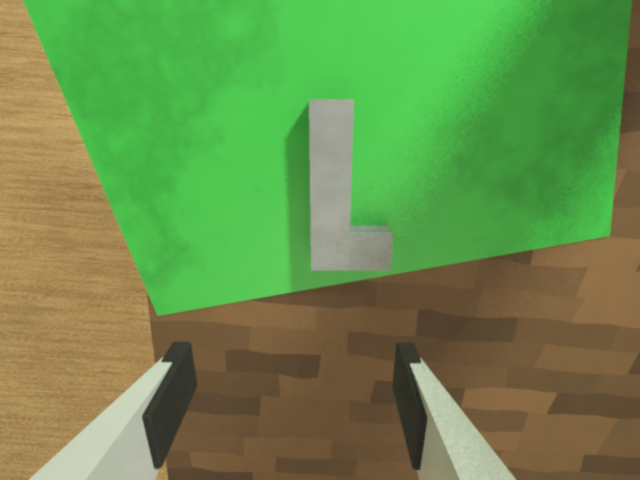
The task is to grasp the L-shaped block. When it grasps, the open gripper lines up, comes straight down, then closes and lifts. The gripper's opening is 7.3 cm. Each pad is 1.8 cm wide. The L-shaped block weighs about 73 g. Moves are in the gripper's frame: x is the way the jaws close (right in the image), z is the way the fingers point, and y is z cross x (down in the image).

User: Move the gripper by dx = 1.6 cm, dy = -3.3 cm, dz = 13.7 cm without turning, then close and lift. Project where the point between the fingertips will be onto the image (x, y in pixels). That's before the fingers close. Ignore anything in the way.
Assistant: [331, 190]

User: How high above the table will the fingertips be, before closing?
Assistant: 0.9 cm

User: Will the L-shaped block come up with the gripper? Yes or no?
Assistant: Yes

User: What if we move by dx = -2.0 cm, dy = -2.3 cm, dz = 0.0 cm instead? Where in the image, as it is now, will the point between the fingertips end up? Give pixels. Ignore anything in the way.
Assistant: [234, 311]

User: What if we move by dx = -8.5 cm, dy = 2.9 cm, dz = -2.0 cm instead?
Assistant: [45, 470]

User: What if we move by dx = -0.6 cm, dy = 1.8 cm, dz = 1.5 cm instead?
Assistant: [283, 373]

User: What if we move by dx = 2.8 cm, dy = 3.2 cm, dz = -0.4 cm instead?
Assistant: [366, 438]
